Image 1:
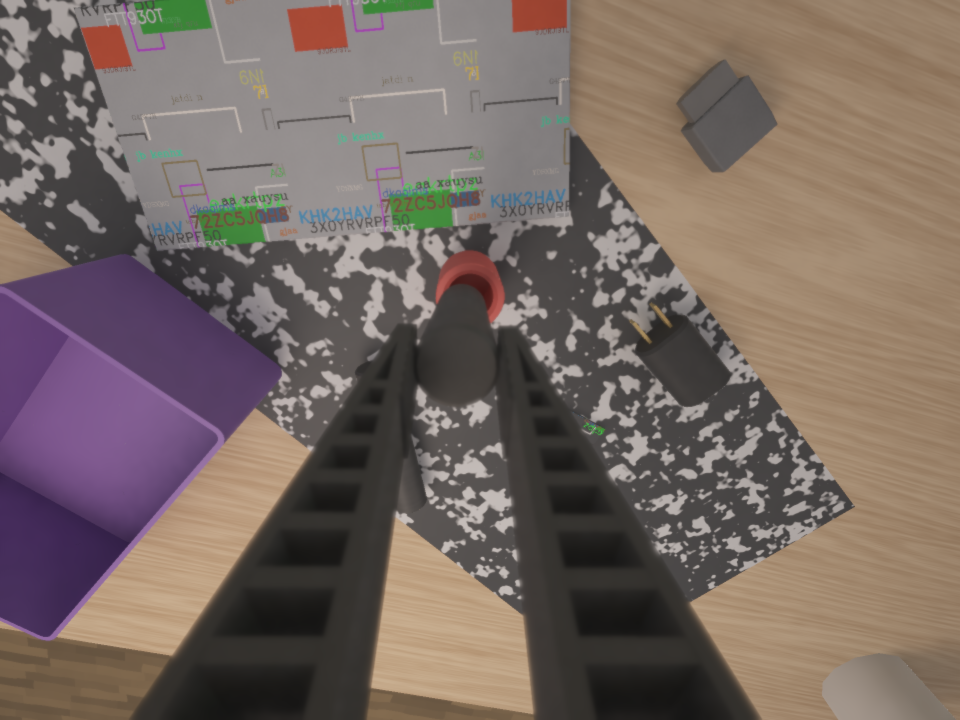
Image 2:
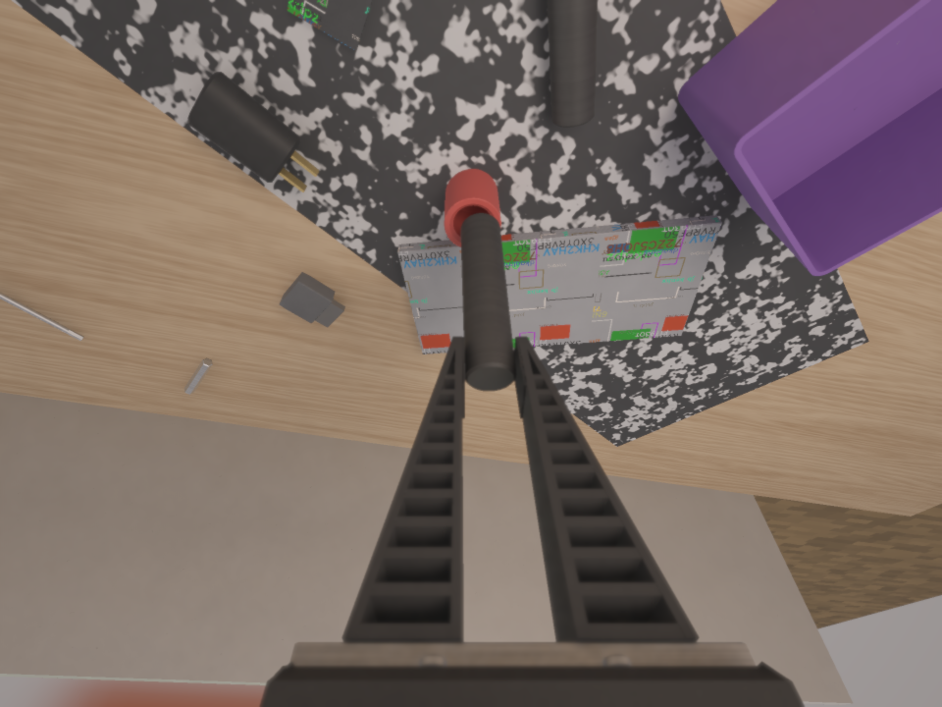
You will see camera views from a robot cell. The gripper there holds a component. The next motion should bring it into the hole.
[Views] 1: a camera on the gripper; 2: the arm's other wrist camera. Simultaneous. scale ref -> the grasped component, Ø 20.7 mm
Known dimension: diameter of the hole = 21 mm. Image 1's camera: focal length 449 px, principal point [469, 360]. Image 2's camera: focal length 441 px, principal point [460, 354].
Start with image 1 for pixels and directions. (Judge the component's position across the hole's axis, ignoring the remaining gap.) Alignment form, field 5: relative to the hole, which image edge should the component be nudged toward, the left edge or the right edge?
Right edge
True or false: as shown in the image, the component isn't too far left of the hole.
False
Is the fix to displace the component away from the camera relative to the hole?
No
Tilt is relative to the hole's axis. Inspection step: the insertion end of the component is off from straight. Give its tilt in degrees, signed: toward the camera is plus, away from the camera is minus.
-8°
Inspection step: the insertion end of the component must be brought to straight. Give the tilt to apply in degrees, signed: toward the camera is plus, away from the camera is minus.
8°
